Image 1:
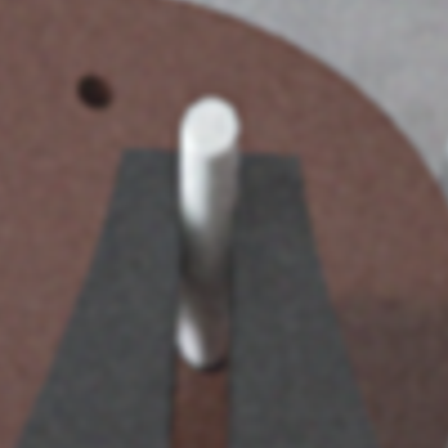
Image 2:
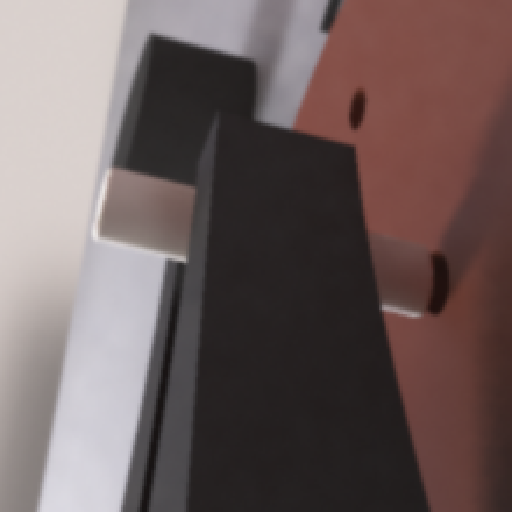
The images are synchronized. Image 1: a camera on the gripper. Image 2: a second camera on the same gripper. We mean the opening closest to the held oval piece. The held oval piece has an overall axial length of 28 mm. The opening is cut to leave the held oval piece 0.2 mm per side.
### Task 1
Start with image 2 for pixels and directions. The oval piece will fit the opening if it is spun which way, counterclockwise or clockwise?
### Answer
counterclockwise
